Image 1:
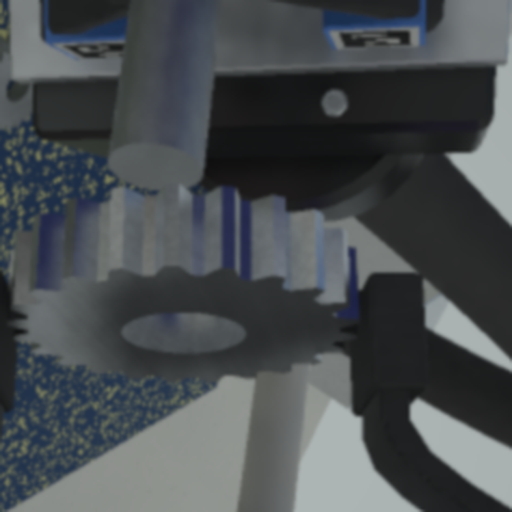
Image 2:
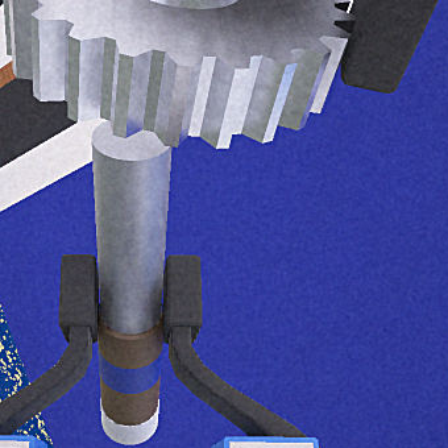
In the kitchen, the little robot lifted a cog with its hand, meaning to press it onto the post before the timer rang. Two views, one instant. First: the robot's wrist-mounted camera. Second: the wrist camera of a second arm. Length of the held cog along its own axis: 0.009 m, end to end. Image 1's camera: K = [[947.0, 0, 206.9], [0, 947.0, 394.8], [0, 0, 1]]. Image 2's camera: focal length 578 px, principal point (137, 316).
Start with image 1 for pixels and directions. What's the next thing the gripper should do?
Tilt the cog's back end 5° to the left, pivoting on its leading end. Move the cog 5.4 mm to the left. Then guide it straight on.
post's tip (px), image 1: (155, 168)
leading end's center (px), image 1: (184, 265)
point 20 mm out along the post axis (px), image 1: (138, 307)
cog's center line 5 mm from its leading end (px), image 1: (184, 301)
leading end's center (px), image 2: (170, 55)
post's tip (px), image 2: (132, 137)
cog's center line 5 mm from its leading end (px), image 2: (175, 18)
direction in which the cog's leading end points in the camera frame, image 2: [-0.10, 0.64, 0.76]
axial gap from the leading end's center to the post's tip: 13.5 mm
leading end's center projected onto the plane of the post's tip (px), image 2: (165, 141)
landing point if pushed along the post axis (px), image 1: (195, 172)
